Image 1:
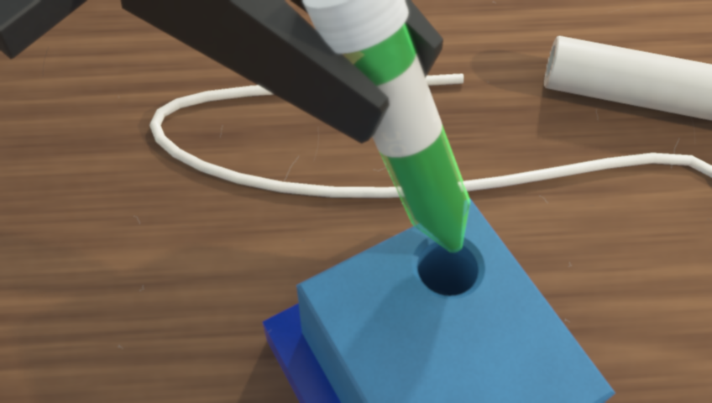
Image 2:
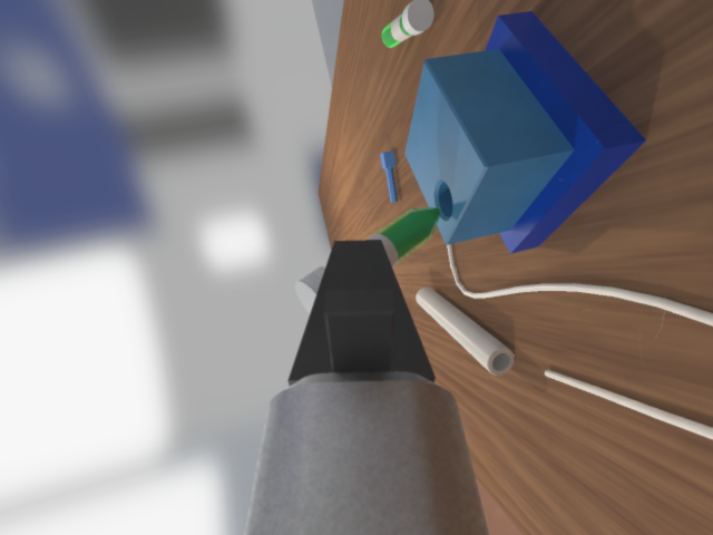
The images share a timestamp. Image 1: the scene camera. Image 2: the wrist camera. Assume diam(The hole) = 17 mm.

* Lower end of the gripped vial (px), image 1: (454, 246)
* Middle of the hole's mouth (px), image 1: (448, 265)
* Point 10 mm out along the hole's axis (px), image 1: (453, 248)
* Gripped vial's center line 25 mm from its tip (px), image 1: (427, 179)
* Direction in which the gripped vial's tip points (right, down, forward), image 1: [0.36, 0.71, 0.61]
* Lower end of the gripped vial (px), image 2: (438, 210)
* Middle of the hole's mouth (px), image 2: (443, 200)
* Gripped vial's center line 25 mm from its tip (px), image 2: (405, 234)
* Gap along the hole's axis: 2.8 mm
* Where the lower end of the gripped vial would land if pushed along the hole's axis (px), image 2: (443, 209)
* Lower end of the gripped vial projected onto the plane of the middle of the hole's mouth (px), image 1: (453, 251)
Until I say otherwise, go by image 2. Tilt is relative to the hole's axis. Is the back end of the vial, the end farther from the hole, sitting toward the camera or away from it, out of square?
Toward the camera
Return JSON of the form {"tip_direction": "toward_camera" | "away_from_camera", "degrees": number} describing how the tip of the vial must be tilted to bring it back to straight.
{"tip_direction": "toward_camera", "degrees": 24}
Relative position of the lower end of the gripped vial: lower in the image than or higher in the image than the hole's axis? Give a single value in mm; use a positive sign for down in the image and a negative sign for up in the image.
+4.3
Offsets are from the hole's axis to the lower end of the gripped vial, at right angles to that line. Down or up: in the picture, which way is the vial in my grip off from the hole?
down
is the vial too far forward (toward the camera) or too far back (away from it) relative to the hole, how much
too far back, 1.5 mm
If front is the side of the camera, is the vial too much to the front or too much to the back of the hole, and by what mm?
Too much to the back, 1.5 mm.
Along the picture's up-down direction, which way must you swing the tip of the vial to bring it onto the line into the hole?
Downward
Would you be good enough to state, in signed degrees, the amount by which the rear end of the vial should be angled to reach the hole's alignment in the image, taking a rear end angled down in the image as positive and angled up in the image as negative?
-17°
